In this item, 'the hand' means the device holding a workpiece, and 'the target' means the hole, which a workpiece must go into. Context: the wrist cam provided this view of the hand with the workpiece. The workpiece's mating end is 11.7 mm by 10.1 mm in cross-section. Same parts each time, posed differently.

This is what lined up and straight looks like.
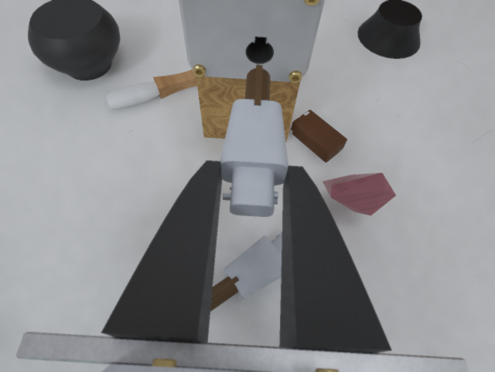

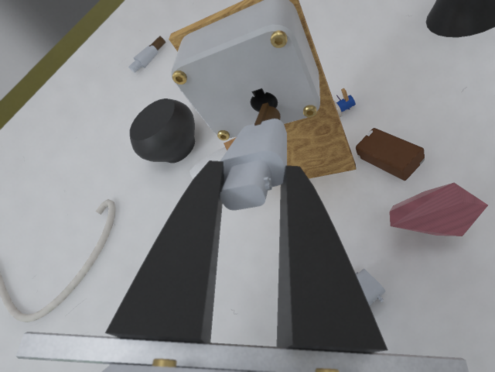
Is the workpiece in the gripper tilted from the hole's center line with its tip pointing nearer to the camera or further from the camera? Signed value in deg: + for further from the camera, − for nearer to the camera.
19
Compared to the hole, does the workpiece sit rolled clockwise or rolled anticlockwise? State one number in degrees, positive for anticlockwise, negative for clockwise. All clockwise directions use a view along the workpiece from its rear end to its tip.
-2
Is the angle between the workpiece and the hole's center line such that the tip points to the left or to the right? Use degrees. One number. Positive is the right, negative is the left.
7
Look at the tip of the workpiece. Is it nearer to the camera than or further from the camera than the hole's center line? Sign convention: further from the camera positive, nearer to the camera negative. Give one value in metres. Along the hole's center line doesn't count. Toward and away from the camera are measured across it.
0.0057
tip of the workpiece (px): [269, 116]
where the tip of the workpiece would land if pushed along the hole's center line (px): [270, 112]
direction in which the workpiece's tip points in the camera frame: [0.19, -0.58, 0.79]

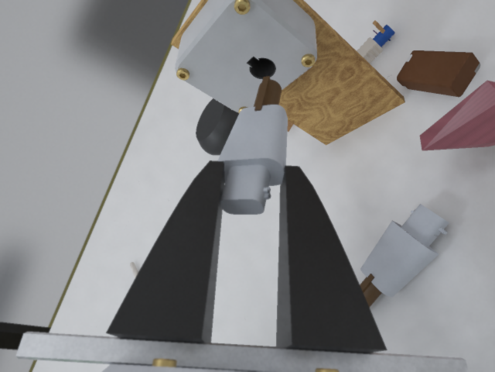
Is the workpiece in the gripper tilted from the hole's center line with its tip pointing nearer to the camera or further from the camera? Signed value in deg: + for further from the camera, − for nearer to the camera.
7
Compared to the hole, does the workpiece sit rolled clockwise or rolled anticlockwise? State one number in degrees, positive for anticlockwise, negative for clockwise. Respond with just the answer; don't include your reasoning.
-32
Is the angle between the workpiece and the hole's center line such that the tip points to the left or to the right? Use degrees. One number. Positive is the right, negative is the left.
8
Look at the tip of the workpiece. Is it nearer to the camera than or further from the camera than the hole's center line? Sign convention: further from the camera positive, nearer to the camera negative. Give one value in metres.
-0.0040
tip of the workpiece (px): [270, 88]
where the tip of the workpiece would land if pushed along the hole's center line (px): [271, 62]
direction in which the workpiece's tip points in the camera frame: [0.19, -0.79, 0.59]

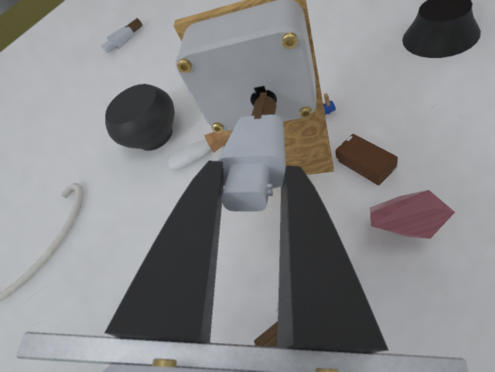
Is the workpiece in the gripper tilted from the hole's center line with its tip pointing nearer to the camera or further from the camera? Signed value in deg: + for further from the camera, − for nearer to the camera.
13
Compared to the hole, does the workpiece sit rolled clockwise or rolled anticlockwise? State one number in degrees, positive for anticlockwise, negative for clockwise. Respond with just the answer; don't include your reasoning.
-7
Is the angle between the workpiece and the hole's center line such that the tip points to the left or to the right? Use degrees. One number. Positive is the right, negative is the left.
4
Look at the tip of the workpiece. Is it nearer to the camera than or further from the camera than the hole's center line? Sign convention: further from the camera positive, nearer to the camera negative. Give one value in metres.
-0.0015
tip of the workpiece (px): [265, 105]
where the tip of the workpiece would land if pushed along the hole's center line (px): [266, 97]
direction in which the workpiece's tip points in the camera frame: [0.15, -0.67, 0.73]

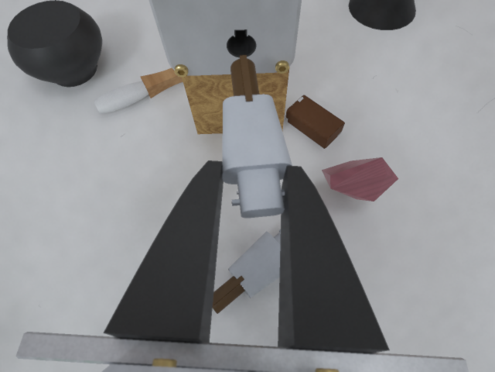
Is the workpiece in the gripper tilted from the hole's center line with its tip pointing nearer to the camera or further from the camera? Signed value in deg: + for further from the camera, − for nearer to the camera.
-4
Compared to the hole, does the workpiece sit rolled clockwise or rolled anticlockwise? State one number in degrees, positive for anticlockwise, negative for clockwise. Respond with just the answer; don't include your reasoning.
-4
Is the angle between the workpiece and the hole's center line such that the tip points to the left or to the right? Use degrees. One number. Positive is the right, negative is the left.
-5
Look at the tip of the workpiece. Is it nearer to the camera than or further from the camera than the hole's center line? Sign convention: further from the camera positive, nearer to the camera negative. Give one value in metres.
-0.0001
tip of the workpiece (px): [242, 66]
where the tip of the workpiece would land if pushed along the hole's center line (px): [242, 45]
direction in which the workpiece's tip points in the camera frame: [-0.11, -0.92, 0.38]

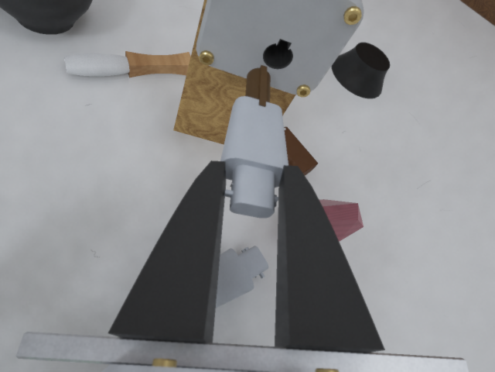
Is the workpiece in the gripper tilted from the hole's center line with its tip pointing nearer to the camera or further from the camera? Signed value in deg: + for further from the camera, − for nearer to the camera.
-3
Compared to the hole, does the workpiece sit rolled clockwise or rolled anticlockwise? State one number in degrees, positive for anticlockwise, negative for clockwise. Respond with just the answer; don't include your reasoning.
0
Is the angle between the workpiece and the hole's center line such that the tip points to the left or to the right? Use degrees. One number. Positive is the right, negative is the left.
-2
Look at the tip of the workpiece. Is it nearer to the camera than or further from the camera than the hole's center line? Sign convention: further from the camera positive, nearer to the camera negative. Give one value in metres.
0.0055
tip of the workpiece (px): [258, 77]
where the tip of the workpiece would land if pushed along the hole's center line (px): [259, 66]
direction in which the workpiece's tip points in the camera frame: [0.05, -0.87, 0.49]

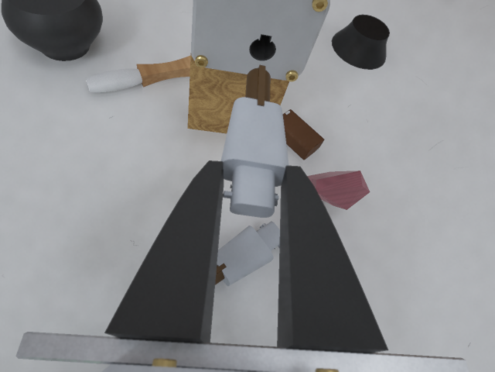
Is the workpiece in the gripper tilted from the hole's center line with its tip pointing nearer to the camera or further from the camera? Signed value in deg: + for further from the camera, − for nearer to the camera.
0
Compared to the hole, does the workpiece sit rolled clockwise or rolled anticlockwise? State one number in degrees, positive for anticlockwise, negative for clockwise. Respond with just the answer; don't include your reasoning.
-2
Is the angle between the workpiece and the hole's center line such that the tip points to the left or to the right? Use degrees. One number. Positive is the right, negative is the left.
2
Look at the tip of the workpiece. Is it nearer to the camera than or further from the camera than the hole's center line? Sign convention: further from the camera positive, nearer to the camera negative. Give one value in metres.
-0.0050
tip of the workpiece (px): [258, 77]
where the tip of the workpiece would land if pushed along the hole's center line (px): [258, 40]
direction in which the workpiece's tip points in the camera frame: [0.05, -0.87, 0.49]

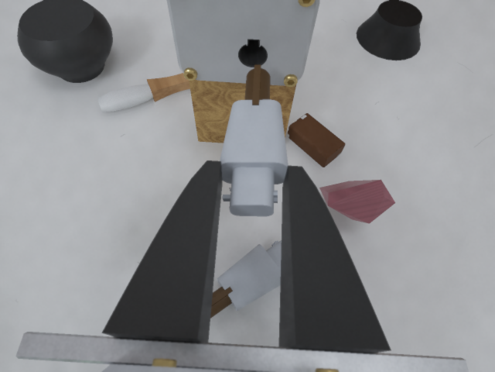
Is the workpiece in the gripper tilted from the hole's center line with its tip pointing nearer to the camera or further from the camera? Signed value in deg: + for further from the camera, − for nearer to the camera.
0
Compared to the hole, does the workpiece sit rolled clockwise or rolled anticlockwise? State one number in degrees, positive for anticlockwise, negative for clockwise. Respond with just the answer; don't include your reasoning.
6
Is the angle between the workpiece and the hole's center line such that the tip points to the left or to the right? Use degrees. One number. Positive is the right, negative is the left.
0
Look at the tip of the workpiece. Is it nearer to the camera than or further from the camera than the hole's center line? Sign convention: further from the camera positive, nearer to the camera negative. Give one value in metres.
0.0034
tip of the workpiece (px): [258, 77]
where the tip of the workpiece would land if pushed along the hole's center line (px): [259, 62]
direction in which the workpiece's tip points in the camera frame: [0.05, -0.87, 0.49]
